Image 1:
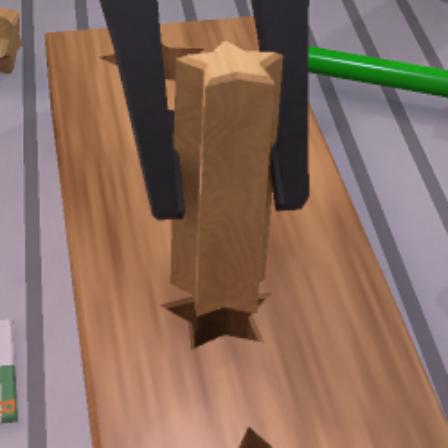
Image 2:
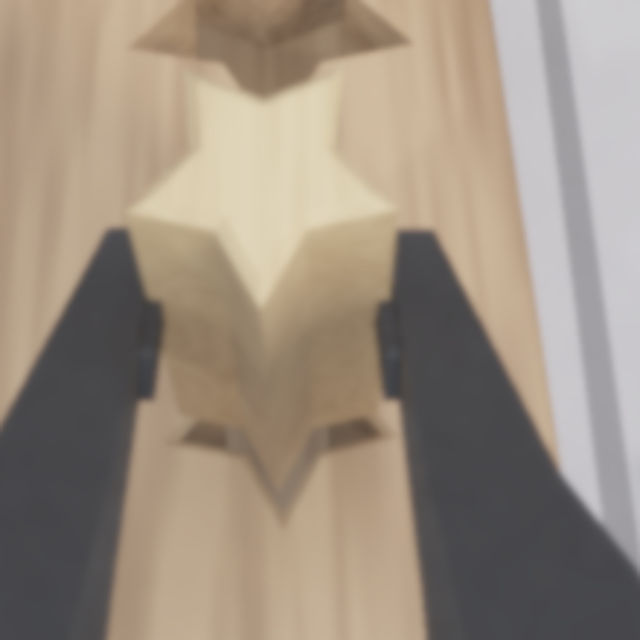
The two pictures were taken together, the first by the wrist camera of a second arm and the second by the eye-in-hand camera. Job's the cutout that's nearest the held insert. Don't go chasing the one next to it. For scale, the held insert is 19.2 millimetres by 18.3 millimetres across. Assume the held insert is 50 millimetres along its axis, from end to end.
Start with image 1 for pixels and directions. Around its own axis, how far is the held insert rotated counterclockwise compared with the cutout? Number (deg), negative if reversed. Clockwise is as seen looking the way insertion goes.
-2

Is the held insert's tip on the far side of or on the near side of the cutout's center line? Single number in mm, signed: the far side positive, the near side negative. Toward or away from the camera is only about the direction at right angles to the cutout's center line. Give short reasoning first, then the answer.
Image 1: tip at (220, 293), cutout at (218, 311)
Image 2: tip at (279, 384), cutout at (280, 401)
Let g be the gap along the axis, d the offset away from image 1's camera, and s the offset to the right in image 1
s ≈ 0.1 mm
In image 1 it looks 3.6 mm out along the axis: 0.73 g + 0.68 d = 3.6
In image 2 it looks 1.6 mm out along the axis: 0.37 g - 0.92 d + 0.13 s = 1.6
Solving: g = 4.8 mm, d = 0.2 mm
Final answer: 0.2

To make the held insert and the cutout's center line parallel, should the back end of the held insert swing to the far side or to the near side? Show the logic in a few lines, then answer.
If it were straight, the held insert would be seen about 48° from end-on
It's seen about 54° from end-on
Its back end leans 54 - 48 = 6° to the far side, so its tip points to the near side
Final answer: near side

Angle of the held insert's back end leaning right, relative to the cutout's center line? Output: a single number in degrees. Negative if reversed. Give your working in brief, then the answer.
Tip at (220, 293)
50 mm back along its center line: (232, 62)
If it were straight, that would be at (226, 76)
The difference has a component of 5.7 px right
At about 5.79 px/mm, that's 5.7 / 5.79 = 1.0 mm
Its back end leans asin(1.0 / 50) = 1° that way, so its tip points left
Final answer: 1
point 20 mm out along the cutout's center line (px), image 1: (221, 234)
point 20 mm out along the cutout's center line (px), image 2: (283, 313)
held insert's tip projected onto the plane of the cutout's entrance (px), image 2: (278, 403)
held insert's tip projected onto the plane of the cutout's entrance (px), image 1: (219, 311)

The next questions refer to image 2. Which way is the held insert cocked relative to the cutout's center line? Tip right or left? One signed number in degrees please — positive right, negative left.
2
